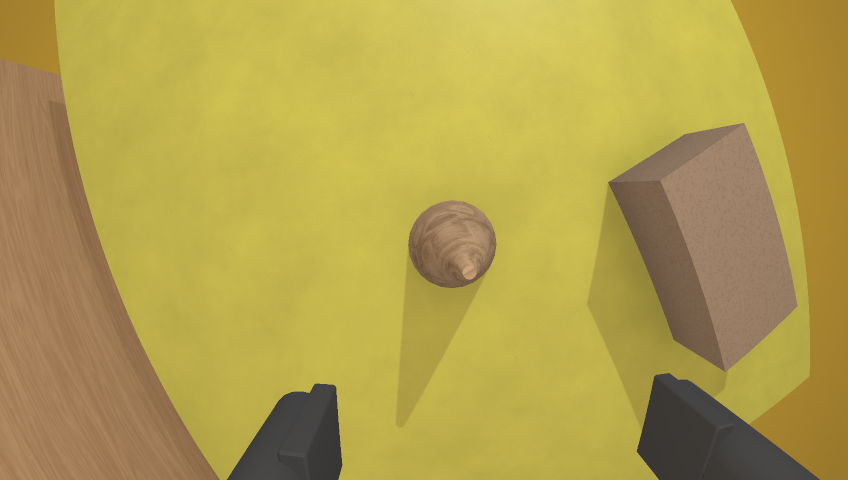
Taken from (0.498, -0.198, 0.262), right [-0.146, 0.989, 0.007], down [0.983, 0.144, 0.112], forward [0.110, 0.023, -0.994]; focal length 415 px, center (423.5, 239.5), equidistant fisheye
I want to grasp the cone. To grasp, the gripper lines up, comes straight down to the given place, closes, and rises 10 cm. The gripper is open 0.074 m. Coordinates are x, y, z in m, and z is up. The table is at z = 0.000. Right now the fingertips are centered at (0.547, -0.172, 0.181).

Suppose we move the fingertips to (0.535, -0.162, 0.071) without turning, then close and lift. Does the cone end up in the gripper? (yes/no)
yes

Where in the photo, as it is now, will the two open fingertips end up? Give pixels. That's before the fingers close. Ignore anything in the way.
(405, 282) and (558, 282)

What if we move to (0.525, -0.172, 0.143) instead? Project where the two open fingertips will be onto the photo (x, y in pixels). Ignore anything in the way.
(368, 295) and (606, 295)

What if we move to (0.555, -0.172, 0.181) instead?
(337, 455) and (634, 442)
